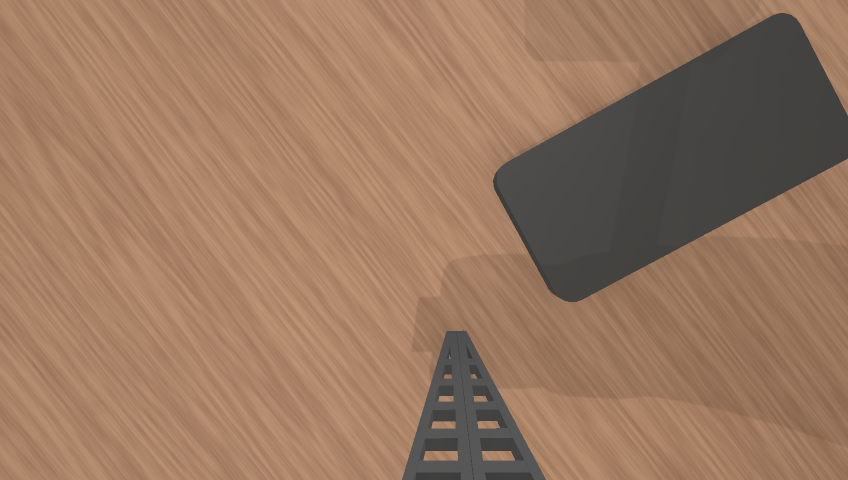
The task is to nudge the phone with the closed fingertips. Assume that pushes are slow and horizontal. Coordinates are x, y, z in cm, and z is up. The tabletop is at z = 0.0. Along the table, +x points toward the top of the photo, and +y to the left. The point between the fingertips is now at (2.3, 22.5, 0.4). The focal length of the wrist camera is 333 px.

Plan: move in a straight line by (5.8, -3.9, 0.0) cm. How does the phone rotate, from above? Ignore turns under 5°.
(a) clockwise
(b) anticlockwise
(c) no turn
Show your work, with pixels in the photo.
The push goes from (456, 335) to (548, 201).
In the photo, it goes mostly up.
The center of mass is at (667, 162).
The push's line passes left of the center of mass.
Pushing up, left of the center of mass, turns it clockwise.
Answer: a
